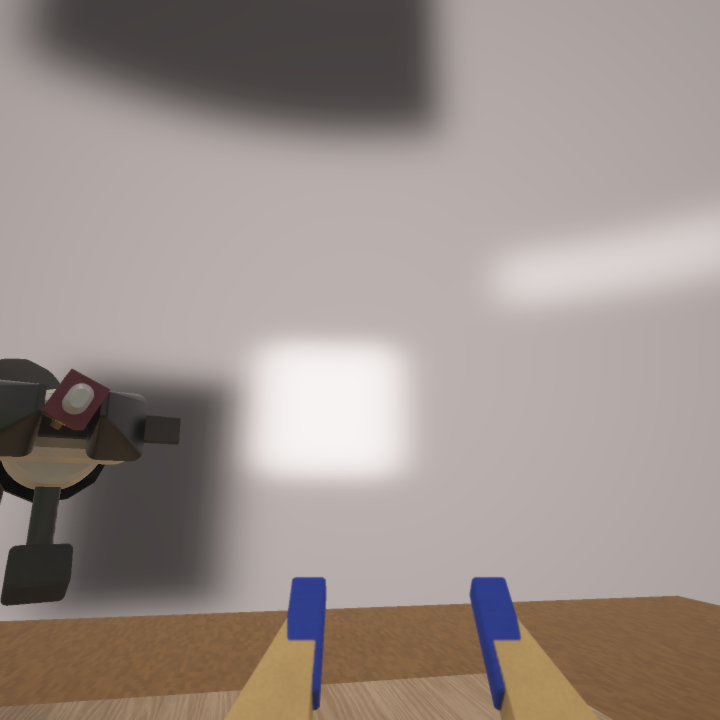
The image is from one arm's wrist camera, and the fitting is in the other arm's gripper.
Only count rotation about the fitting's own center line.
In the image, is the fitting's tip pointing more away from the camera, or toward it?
toward

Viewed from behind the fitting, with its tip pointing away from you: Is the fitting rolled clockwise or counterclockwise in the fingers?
counterclockwise

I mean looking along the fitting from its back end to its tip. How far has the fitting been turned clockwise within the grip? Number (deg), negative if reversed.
-24

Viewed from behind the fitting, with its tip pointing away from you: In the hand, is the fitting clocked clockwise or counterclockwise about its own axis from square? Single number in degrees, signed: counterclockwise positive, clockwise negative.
24

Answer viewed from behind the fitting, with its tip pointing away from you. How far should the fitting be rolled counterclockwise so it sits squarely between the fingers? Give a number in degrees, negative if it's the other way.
-24
